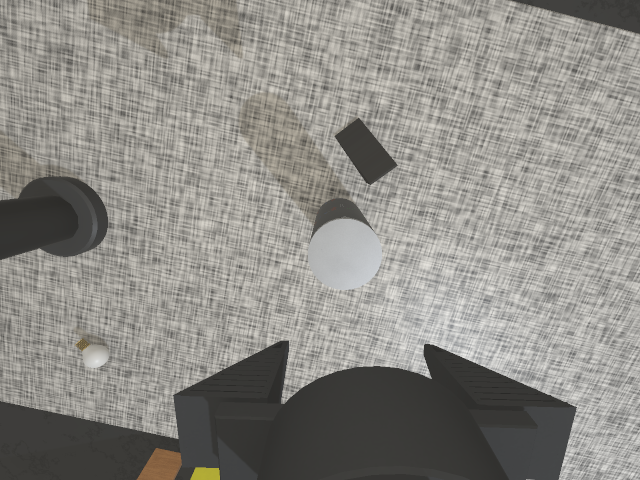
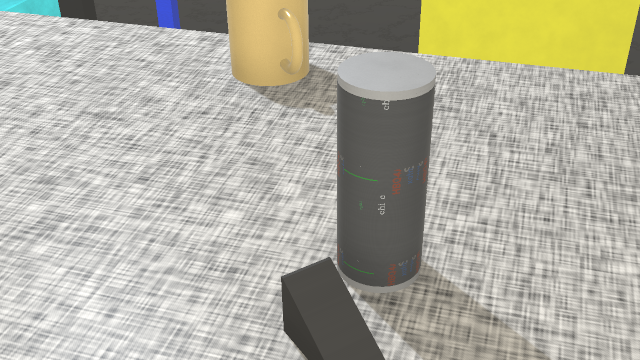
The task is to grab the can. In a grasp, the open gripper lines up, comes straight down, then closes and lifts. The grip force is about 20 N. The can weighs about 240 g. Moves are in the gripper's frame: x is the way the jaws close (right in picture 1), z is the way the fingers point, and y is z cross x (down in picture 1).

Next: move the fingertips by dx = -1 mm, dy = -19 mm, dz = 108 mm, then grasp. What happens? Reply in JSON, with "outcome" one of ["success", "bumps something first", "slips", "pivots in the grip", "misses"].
{"outcome": "success"}

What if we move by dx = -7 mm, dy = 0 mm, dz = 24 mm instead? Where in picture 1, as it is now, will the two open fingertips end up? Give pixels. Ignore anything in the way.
[281, 319] and [397, 322]

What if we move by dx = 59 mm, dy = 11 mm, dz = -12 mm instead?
[427, 390] and [576, 394]

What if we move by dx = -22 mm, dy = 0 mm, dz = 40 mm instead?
[260, 305] and [364, 307]

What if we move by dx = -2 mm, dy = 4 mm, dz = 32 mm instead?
[292, 318] and [401, 321]
